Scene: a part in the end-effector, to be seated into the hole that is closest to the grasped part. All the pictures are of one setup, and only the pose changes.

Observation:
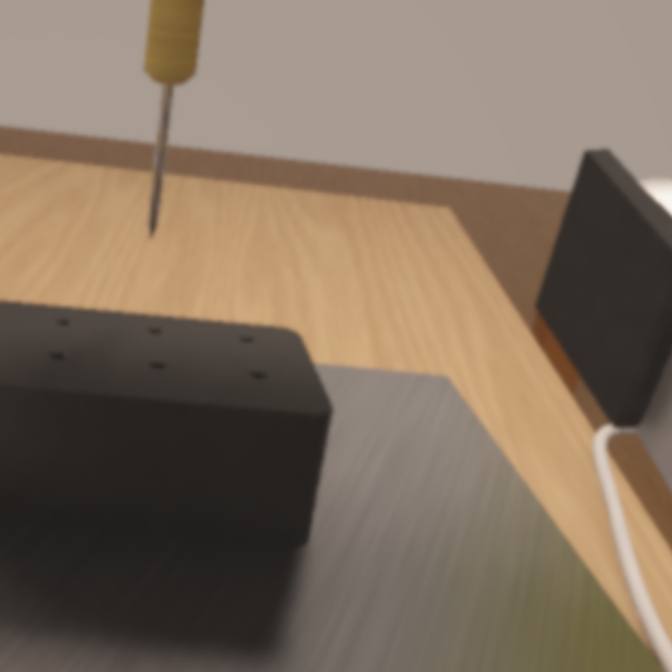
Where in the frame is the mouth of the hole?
(155, 330)
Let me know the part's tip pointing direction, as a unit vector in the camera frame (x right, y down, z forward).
[-0.07, 0.91, 0.40]
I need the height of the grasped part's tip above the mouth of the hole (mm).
18.1

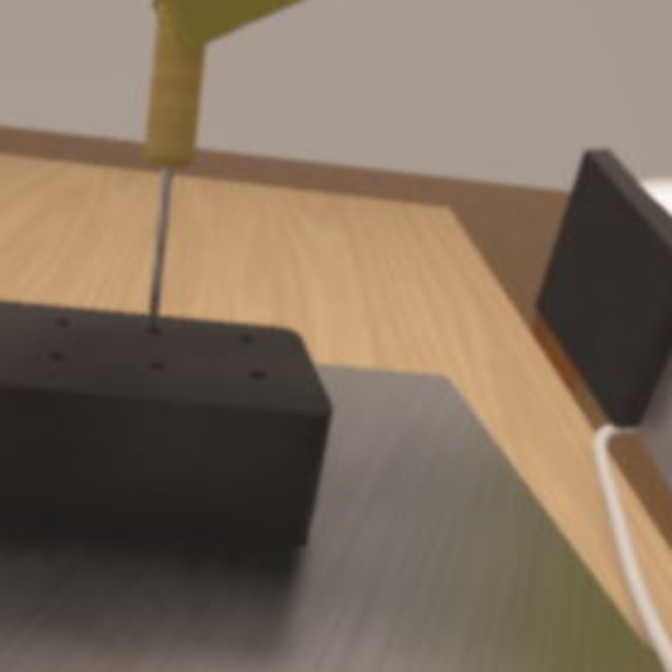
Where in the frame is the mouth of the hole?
(155, 330)
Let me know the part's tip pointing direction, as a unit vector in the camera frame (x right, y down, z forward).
[-0.08, 0.98, 0.16]
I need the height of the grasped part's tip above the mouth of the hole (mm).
1.3

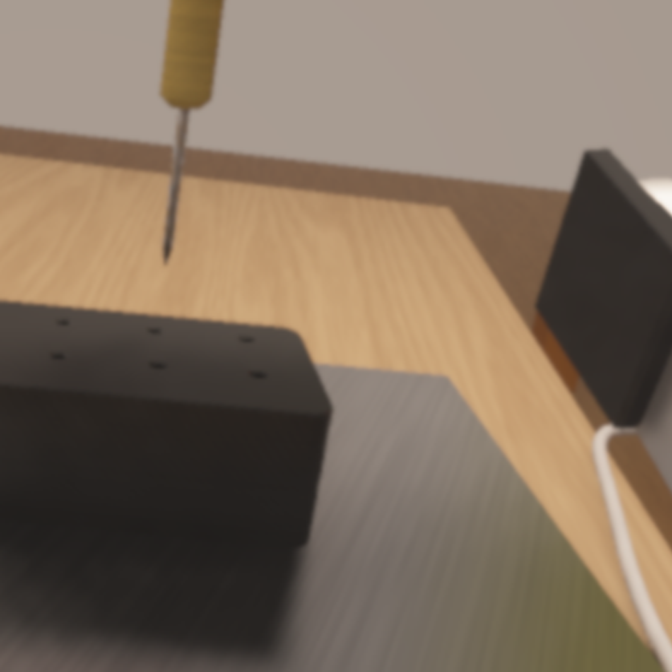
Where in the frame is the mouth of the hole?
(155, 330)
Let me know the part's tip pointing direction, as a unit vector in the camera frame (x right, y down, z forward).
[-0.08, 0.94, 0.34]
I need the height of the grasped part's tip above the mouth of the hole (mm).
13.5

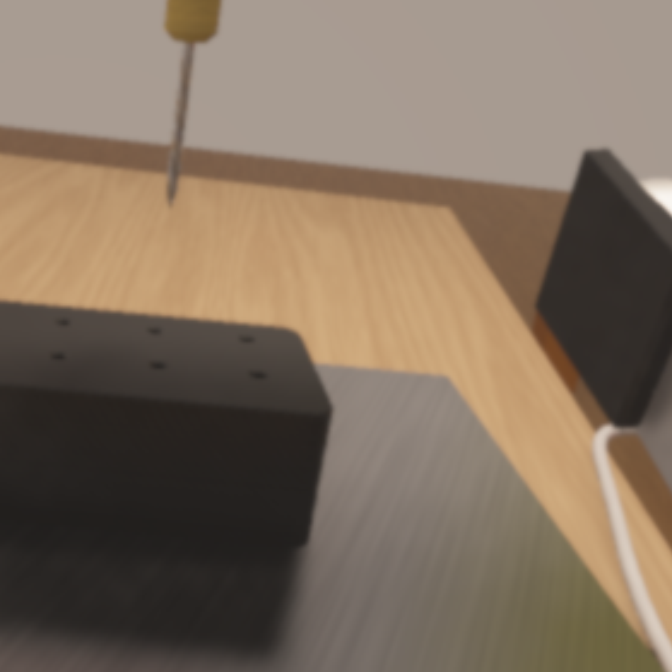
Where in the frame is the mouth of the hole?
(155, 330)
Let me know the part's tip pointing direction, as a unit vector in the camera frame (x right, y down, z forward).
[-0.08, 0.94, 0.34]
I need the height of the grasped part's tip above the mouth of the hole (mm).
26.1
